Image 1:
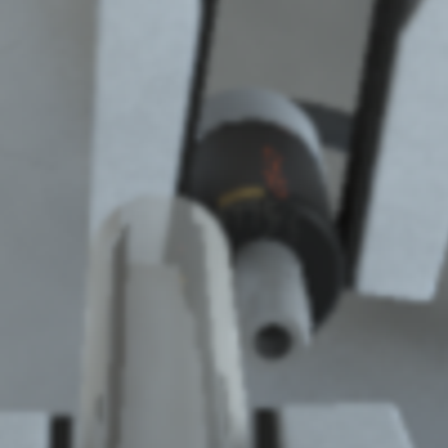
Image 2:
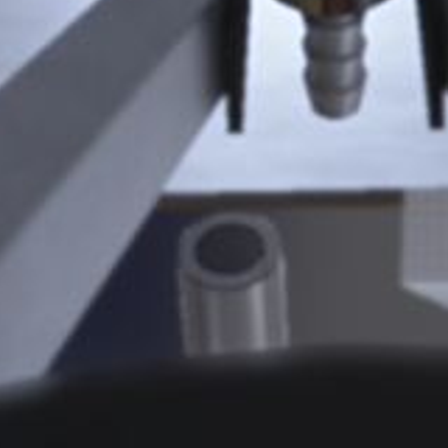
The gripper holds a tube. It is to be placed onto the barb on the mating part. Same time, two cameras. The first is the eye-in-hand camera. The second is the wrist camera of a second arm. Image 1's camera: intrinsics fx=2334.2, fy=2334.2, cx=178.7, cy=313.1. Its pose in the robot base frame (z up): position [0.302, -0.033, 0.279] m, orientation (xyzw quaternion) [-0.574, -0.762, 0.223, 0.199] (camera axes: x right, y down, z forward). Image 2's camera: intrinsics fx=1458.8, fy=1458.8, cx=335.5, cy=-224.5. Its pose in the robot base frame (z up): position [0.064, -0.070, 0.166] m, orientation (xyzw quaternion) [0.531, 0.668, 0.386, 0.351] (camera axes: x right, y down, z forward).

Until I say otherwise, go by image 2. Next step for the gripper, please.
Move the tube 10.6 mm right and 8.3 mm farther from the camera. Then guide it straight on.
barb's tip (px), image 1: [272, 342]
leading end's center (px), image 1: [158, 259]
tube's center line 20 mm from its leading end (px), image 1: [161, 362]
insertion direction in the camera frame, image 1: [-0.02, -0.35, 0.94]
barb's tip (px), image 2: [335, 103]
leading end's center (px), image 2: [229, 248]
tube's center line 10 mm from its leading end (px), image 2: [235, 324]
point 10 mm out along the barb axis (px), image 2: [337, 181]
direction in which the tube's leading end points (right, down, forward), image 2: [-0.02, -0.88, -0.47]
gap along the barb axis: 9.7 mm
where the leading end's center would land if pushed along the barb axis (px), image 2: [224, 170]
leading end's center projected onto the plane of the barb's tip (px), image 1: [157, 216]
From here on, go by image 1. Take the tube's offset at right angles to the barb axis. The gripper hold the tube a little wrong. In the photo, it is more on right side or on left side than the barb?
Left side
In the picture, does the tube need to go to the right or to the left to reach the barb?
It needs to go to the right.
